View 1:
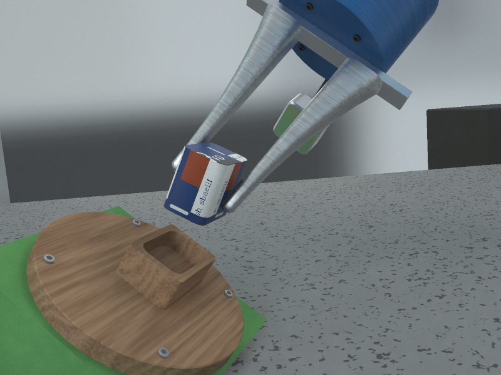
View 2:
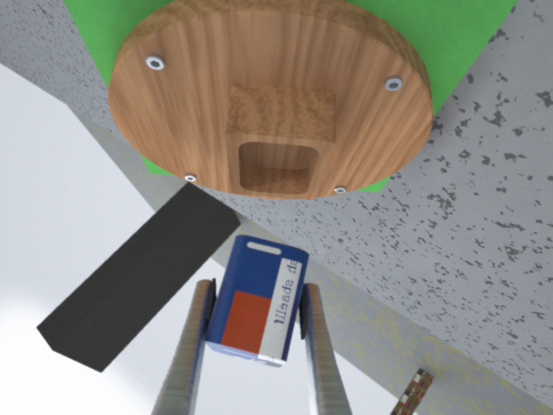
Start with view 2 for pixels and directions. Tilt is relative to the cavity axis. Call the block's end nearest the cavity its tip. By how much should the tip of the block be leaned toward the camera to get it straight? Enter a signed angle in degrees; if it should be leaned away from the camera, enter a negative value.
2°

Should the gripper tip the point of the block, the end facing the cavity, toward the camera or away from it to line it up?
Toward the camera

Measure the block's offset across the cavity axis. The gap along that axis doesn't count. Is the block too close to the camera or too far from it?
Too far

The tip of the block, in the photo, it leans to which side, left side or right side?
right

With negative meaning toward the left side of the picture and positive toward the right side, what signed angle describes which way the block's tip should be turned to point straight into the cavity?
-10°
